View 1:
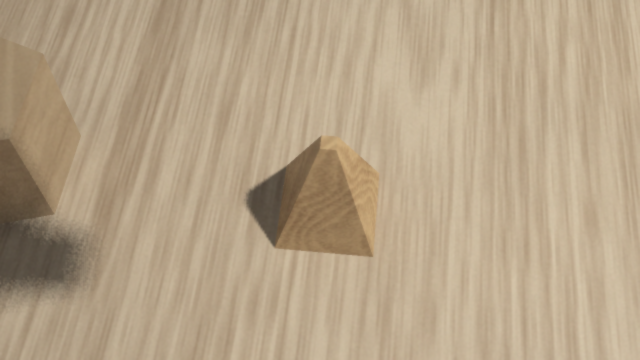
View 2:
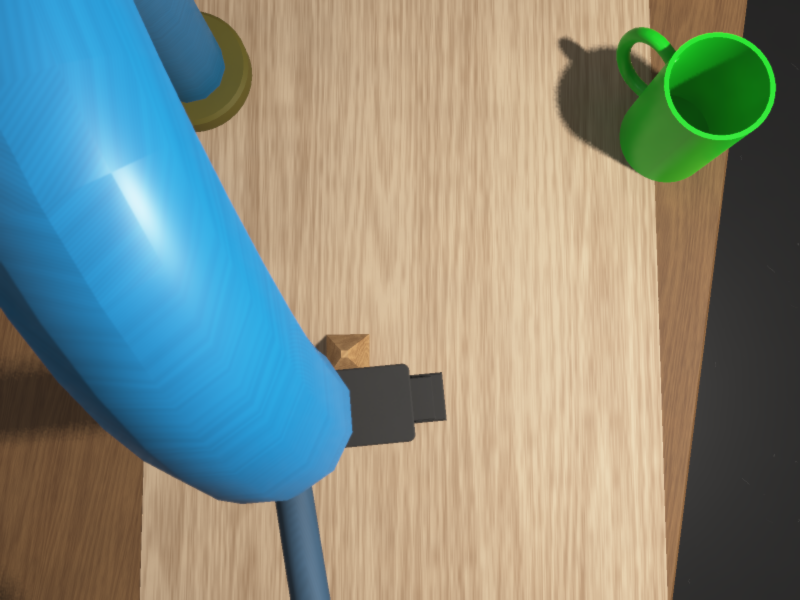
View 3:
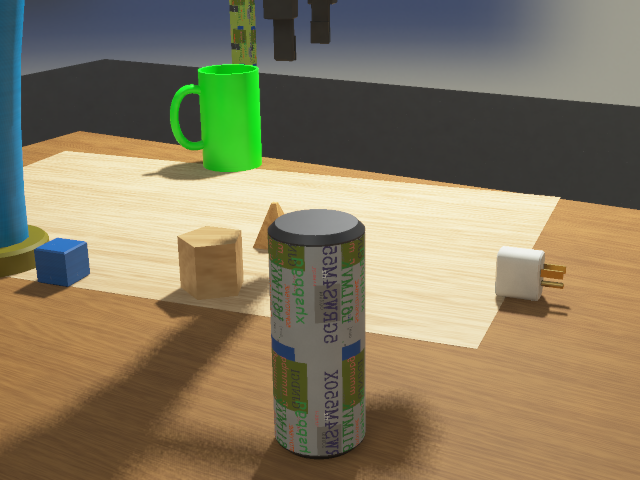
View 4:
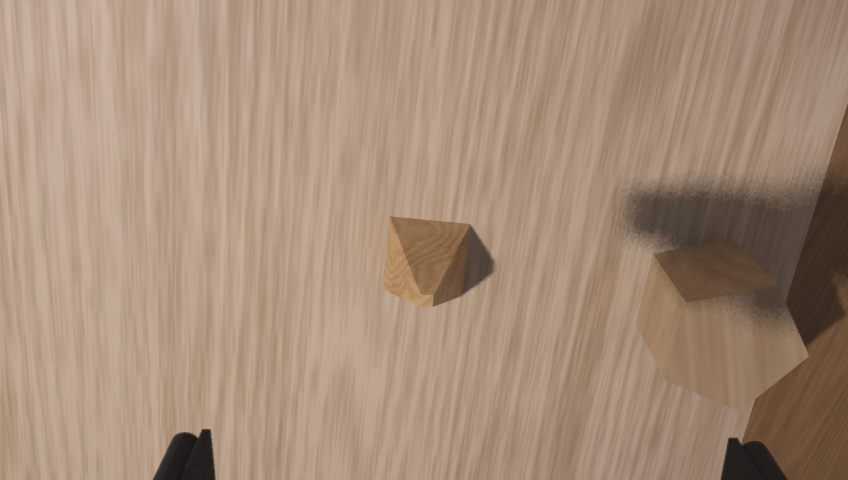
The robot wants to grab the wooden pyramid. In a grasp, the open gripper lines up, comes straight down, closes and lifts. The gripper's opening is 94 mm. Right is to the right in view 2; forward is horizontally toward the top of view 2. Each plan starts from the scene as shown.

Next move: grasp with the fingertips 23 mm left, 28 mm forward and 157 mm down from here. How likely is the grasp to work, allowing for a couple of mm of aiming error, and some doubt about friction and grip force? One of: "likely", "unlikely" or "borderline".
likely

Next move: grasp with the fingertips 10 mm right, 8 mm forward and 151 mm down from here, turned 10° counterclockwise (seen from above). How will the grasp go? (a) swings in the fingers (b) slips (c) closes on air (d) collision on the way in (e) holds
c

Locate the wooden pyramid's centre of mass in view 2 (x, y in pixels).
(347, 355)
